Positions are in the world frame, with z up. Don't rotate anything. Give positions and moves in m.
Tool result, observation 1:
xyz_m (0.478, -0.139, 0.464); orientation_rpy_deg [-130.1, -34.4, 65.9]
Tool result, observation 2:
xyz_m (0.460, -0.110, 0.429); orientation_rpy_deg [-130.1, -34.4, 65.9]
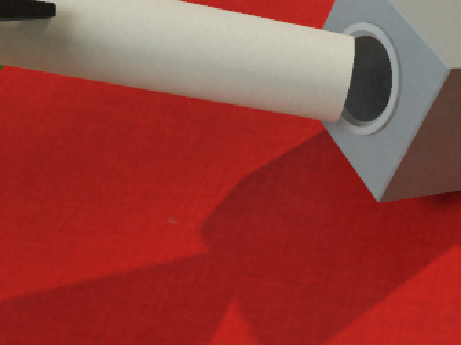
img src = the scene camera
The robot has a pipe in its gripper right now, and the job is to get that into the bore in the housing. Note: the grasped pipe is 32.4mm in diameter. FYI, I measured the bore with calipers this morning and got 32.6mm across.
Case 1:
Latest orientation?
[-130.1, -34.4, 65.9]
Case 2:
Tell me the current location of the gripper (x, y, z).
(0.460, -0.110, 0.429)
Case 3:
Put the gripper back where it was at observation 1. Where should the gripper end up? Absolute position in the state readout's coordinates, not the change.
(0.478, -0.139, 0.464)
